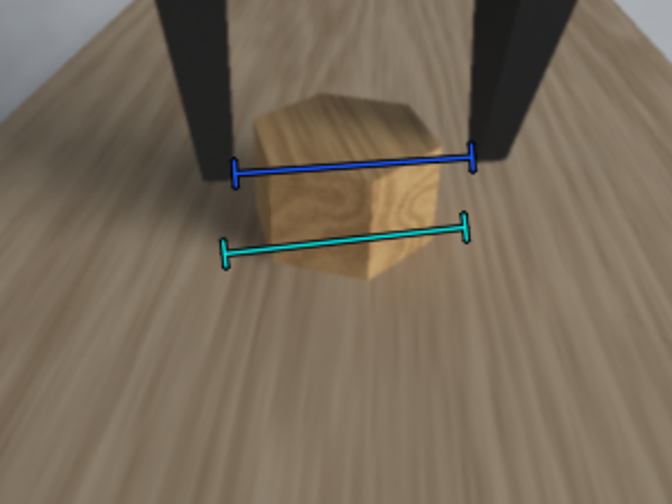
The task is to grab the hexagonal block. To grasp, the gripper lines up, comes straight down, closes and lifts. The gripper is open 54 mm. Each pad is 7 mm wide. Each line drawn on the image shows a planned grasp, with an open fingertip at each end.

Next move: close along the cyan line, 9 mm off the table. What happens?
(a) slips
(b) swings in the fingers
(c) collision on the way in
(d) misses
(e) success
a
